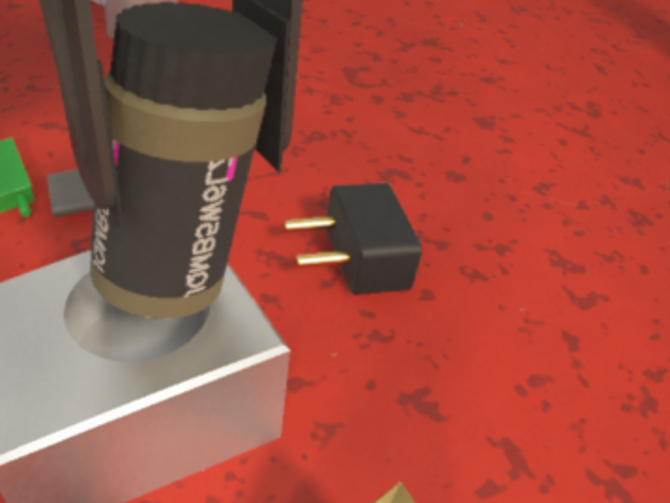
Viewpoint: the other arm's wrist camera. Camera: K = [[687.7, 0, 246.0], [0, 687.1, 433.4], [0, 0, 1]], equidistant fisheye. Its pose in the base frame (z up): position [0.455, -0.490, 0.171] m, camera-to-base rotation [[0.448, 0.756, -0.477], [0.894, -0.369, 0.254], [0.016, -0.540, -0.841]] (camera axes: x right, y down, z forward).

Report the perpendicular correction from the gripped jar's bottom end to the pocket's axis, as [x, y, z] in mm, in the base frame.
[0.4, -6.2, 0.0]
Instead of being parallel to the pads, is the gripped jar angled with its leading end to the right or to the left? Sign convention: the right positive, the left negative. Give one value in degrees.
-12
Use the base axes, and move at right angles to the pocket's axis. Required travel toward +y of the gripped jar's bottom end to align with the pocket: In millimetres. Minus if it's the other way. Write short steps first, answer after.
Move to the right ≈ -5.9 mm, along [0.27, 0.96, 0.00]
Move away from the viewer ≈ -2.1 mm, along [-0.96, 0.27, 0.00]
y: -5.9 × 0.96 + -2.1 × 0.27 = -6.2 mm
So: -6.2
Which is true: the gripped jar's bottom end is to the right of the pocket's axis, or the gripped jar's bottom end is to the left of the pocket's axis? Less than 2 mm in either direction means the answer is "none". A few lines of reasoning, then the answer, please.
Leading end at (155,279), pocket at (136,304)
Gap along the axis ≈ 6.1 mm
Pushed straight in, it lands at (157,295)
Its miss has a component of 22.4 px to the right
Scale that way ≈ 3.81 px/mm
Offset = 22.4 / 3.81 = 5.9 mm
So: Right
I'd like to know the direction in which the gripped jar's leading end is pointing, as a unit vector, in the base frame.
[0.01, -0.20, -0.98]
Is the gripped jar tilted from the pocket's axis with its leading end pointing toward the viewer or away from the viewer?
Toward
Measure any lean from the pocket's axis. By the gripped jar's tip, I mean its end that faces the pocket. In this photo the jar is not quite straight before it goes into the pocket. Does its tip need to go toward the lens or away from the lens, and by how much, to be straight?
Away from the lens, 4°
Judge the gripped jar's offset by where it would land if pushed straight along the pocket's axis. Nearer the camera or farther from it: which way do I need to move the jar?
Nearer the camera.
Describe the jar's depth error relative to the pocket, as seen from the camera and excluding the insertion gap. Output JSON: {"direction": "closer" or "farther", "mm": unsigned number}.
{"direction": "farther", "mm": 2.1}
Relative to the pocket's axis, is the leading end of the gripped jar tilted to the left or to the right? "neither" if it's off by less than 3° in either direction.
Left
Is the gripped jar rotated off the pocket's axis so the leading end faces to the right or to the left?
Left
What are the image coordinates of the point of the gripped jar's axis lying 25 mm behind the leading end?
(167,198)
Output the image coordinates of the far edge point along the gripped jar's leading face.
(150,244)
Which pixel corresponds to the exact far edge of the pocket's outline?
(130,255)
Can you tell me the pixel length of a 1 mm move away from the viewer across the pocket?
2.7
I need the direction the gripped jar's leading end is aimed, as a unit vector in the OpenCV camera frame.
[-0.20, 0.61, 0.77]
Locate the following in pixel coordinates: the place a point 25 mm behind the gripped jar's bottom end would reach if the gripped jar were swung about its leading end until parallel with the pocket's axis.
(147,202)
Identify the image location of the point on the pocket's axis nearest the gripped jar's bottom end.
(133,287)
